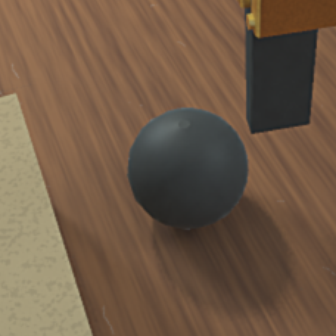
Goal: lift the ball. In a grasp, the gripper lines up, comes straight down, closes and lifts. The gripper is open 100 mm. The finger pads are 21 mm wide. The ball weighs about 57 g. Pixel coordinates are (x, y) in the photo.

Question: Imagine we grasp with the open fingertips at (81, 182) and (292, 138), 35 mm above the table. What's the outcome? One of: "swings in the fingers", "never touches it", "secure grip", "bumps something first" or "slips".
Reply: secure grip
